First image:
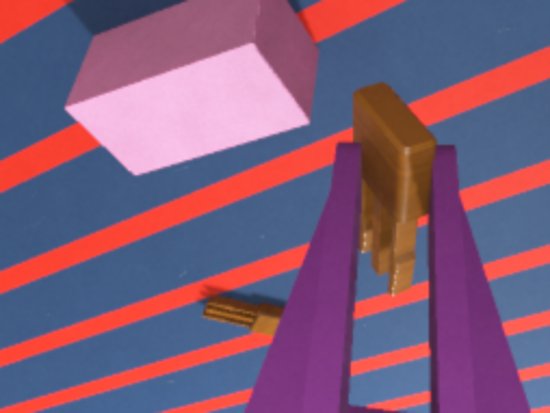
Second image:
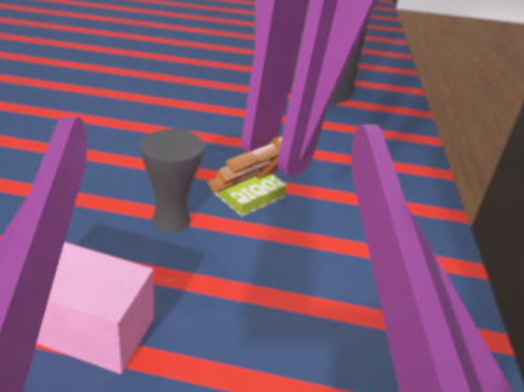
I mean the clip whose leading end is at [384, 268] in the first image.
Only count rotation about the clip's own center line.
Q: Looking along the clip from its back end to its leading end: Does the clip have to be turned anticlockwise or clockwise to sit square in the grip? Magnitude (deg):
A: Clockwise, 30°
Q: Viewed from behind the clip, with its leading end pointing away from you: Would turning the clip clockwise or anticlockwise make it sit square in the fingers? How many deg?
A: Clockwise, 30°
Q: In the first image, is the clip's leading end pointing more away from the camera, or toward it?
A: Away
